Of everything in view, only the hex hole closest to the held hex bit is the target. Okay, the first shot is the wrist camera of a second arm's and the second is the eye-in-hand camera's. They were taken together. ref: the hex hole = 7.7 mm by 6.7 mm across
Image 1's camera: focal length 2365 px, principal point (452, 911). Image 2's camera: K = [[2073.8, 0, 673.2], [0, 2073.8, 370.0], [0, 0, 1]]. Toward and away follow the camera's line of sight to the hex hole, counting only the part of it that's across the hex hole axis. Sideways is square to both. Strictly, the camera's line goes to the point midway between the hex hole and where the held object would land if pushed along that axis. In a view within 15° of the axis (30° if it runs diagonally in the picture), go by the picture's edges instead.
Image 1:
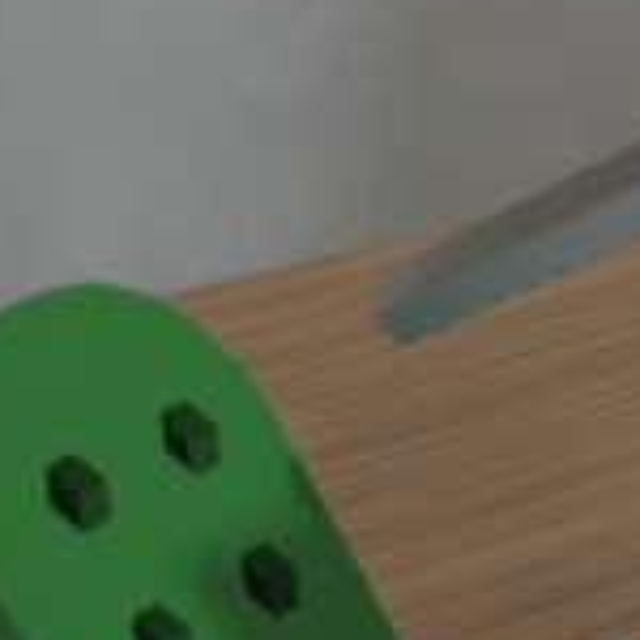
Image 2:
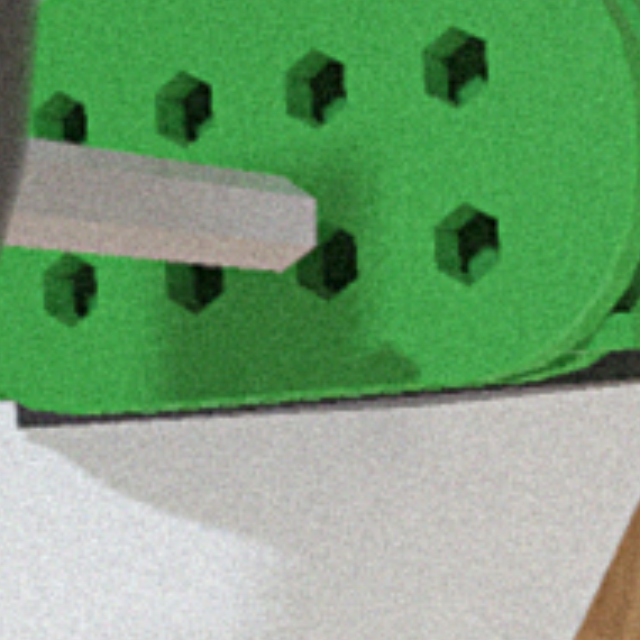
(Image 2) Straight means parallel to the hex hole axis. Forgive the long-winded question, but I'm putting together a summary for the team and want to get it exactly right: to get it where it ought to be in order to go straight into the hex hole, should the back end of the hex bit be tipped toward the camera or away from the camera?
Toward
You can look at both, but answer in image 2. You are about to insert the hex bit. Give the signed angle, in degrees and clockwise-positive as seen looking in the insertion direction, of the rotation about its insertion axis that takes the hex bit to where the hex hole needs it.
-4°
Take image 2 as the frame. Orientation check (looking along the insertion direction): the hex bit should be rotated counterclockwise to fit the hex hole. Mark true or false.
True
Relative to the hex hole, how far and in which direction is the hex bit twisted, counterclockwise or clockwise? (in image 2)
It's twisted 4° clockwise.
